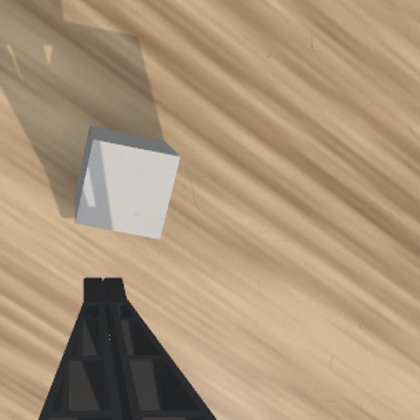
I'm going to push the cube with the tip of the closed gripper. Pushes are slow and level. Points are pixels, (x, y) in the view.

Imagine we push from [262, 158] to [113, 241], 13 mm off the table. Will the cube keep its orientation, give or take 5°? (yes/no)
no

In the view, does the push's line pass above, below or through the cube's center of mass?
Below it

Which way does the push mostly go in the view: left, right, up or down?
left
